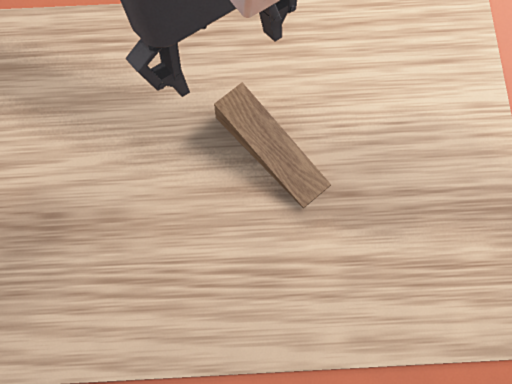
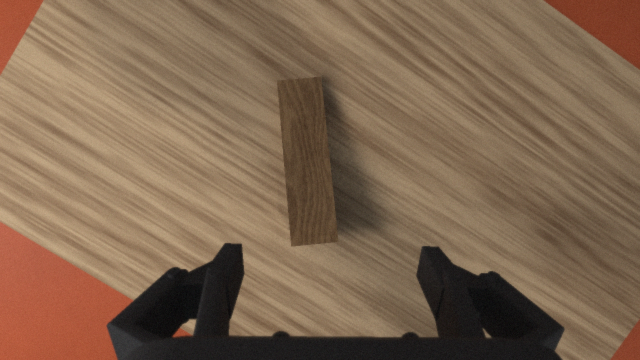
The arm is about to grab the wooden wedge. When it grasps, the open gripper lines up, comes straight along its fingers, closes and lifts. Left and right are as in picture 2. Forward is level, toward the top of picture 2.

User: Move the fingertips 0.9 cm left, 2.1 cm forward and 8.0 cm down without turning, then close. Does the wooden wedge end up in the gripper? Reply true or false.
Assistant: false

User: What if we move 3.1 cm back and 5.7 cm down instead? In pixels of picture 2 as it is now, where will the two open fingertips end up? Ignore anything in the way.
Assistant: (263, 278) and (388, 280)

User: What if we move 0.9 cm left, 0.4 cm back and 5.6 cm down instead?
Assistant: (247, 237) and (374, 239)

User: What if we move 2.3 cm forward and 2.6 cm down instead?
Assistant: (252, 199) and (403, 202)
